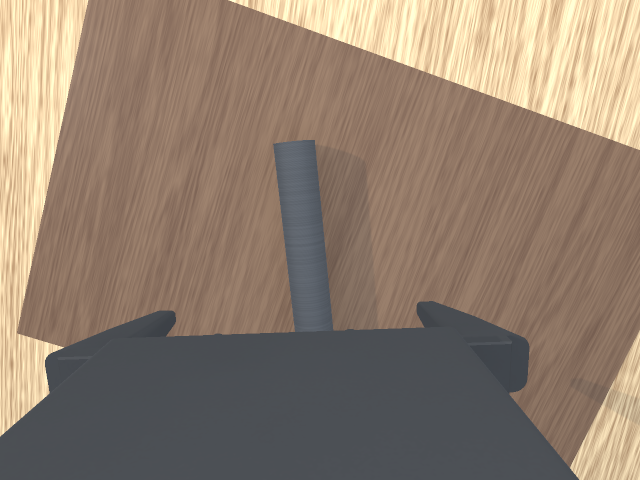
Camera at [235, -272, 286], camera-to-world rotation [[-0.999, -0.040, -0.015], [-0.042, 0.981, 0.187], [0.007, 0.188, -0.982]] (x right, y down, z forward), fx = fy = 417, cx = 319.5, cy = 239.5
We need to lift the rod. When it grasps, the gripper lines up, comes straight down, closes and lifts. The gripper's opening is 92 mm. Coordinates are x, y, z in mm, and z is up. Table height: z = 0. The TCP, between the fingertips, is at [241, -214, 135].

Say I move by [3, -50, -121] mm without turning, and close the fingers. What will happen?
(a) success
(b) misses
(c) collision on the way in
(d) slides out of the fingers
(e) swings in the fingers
a

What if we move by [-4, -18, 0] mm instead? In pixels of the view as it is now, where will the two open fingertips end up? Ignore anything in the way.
[184, 272] and [430, 263]

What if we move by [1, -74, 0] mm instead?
[168, 117] and [432, 107]

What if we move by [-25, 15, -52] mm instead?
[259, 308] and [439, 302]

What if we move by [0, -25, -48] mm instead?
[207, 230] and [397, 223]

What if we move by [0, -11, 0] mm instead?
[175, 288] and [419, 280]

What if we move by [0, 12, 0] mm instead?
[176, 347] and [413, 338]

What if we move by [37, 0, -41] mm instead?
[125, 282] and [318, 275]
